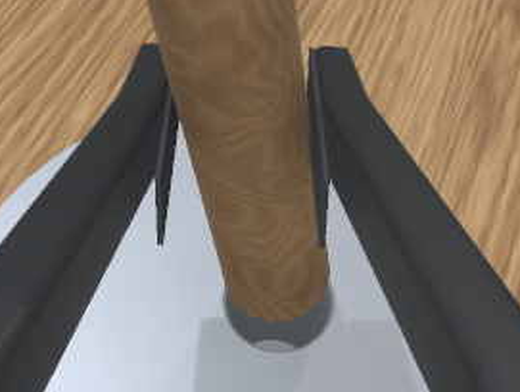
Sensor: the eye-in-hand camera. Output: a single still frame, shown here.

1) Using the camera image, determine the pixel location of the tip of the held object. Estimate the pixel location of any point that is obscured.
(277, 276)
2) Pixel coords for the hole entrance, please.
(278, 298)
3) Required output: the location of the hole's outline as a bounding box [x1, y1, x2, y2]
[226, 251, 331, 349]
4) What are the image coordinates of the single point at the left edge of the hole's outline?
(226, 293)
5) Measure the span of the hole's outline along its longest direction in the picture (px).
105 px
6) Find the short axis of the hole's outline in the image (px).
97 px
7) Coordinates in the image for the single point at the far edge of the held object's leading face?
(281, 237)
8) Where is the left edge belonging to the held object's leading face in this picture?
(233, 276)
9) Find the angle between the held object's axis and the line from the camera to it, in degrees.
32°
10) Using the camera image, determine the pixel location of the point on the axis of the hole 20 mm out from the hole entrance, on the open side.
(282, 252)
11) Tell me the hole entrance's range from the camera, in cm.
20.8 cm
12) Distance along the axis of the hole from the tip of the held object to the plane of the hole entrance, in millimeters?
8 mm
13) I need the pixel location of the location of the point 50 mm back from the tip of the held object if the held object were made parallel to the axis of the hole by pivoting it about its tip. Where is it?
(288, 136)
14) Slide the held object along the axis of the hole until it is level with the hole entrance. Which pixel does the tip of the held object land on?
(276, 293)
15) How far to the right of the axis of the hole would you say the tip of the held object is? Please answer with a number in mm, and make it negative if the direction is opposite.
-1
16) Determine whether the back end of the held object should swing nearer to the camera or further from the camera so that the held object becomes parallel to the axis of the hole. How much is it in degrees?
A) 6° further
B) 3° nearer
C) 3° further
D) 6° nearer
B
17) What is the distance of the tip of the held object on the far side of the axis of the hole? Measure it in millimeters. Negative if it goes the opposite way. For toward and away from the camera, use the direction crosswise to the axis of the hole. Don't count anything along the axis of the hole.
1
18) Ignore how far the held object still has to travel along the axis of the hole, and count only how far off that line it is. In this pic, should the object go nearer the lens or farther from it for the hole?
Nearer
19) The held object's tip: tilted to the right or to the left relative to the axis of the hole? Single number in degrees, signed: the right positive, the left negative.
9
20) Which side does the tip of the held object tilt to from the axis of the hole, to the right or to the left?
Right
